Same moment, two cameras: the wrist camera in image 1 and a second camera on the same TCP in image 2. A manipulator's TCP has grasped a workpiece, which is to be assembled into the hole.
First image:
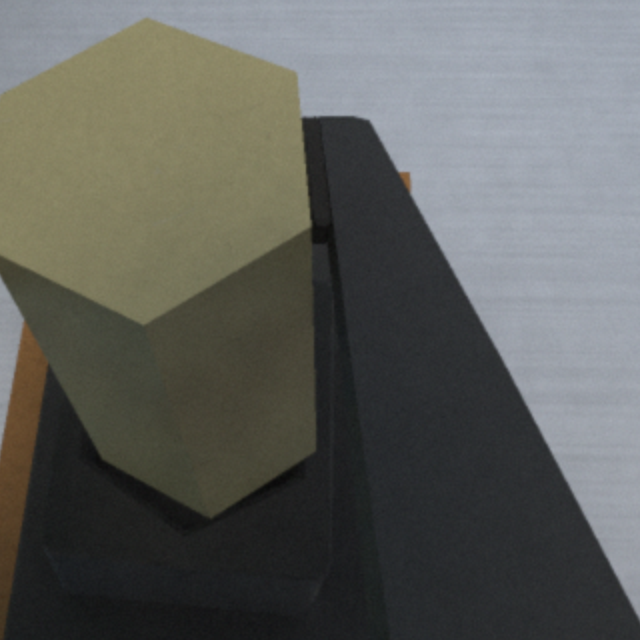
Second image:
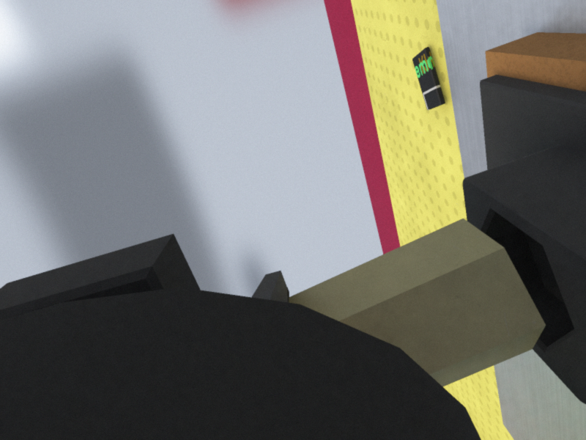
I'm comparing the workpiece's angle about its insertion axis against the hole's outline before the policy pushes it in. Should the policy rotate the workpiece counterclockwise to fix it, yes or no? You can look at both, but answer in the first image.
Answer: No.
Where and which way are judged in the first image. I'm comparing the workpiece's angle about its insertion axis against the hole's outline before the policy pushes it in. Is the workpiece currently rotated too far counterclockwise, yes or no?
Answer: Yes.
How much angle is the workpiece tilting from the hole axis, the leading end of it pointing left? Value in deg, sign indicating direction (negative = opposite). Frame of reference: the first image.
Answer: -6
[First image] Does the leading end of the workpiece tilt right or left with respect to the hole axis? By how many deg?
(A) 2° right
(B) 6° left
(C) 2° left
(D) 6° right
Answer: D
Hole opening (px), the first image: (195, 406)
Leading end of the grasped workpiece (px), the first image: (206, 395)
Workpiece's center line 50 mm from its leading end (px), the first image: (161, 221)
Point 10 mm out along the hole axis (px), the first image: (196, 381)
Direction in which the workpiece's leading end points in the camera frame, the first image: [0.13, 0.55, 0.82]
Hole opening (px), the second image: (517, 279)
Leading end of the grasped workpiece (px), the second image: (496, 281)
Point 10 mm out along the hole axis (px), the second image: (477, 293)
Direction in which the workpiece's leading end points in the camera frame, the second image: [0.90, -0.42, -0.07]
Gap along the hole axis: 5 mm
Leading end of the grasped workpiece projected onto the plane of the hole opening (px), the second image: (517, 274)
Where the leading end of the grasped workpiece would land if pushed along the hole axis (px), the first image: (206, 407)
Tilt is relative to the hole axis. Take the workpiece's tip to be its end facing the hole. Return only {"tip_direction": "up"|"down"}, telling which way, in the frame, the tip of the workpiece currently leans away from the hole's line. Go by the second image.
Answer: {"tip_direction": "up"}
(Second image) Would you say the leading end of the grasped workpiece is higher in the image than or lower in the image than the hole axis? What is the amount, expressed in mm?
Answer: Higher, 1 mm
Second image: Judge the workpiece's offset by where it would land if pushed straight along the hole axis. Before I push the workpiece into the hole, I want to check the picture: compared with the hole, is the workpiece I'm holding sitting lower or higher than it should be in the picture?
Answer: higher
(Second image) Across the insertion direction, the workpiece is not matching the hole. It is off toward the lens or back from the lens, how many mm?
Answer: Toward the lens, 1 mm.
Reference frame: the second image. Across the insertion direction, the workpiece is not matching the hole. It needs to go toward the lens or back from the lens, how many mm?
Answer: Back from the lens, 1 mm.
